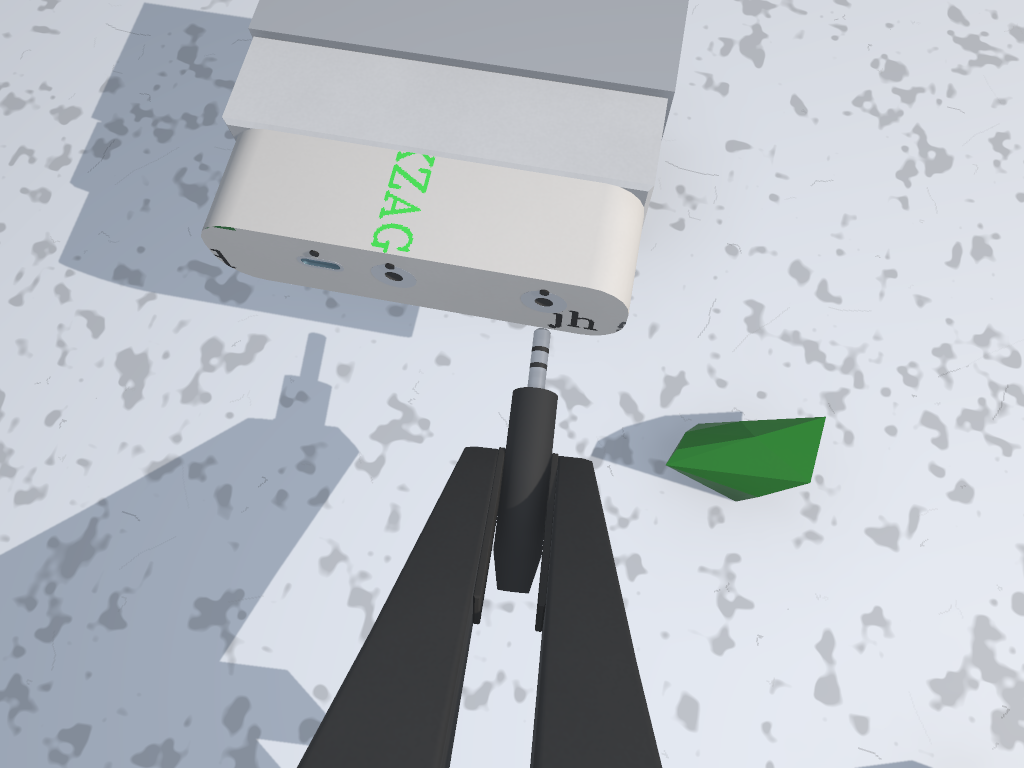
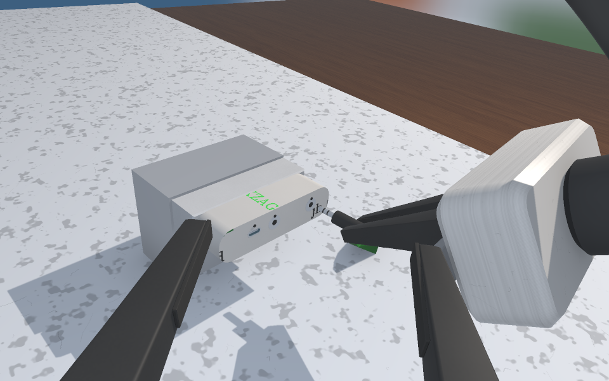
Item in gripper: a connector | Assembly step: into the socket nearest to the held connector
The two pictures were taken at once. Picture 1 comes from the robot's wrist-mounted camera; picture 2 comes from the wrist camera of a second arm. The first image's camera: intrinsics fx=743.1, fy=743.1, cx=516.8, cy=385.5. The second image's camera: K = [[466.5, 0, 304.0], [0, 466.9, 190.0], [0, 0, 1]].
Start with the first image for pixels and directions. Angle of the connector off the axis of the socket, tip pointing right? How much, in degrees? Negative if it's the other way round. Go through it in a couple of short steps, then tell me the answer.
Tip at [542, 330]
50 mm back along its center line: [514, 578]
If it were straight, that would be at [494, 575]
The difference has a component of 20.7 px right
At about 5.42 px/mm, that's 20.7 / 5.42 = 3.8 mm
Its back end leans asin(3.8 / 50) = 4° that way, so its tip points left
Answer: -4
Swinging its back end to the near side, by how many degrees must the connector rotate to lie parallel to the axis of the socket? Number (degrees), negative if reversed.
1
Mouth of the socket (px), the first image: [543, 302]
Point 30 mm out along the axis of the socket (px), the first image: [516, 438]
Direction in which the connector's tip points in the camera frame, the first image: [0.11, -0.94, 0.31]
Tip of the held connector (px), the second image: [318, 207]
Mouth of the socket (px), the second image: [310, 204]
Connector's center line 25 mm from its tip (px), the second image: [349, 224]
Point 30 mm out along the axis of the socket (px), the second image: [344, 224]
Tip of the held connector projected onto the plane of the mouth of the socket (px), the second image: [311, 203]
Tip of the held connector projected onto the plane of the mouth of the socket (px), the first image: [548, 302]
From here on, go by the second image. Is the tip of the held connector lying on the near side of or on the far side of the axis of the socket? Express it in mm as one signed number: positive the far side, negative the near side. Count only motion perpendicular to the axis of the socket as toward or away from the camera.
0.5
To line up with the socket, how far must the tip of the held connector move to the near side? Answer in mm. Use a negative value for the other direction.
0.5
